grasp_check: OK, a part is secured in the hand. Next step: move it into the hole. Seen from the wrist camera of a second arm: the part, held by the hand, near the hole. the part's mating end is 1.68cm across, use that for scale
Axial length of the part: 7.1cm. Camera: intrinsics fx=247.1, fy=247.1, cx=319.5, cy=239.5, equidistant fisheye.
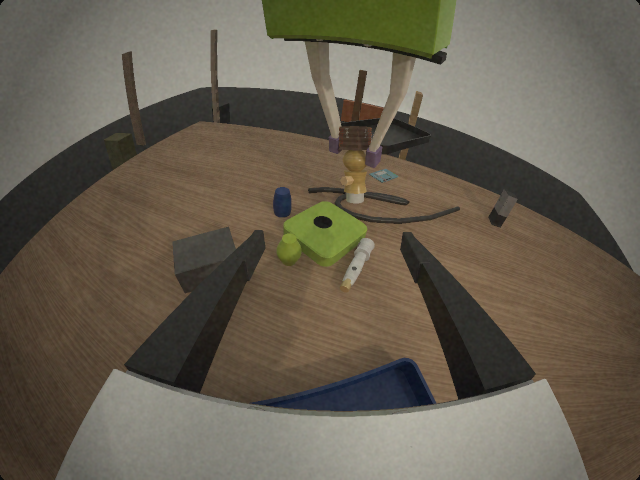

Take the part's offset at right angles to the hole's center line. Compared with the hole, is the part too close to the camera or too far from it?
Too far
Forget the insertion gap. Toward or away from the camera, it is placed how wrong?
Too far away from the camera
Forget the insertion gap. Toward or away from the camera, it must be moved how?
Toward the camera
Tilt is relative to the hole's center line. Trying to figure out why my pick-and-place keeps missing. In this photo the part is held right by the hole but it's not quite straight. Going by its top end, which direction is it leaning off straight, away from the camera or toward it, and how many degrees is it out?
Away from the camera, 18°
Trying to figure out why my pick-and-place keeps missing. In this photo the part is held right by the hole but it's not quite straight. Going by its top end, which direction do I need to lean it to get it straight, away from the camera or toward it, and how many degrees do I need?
Toward the camera, 18°
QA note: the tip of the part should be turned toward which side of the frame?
Left
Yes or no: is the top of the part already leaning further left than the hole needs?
yes
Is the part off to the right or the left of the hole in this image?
The right
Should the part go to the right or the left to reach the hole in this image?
The left
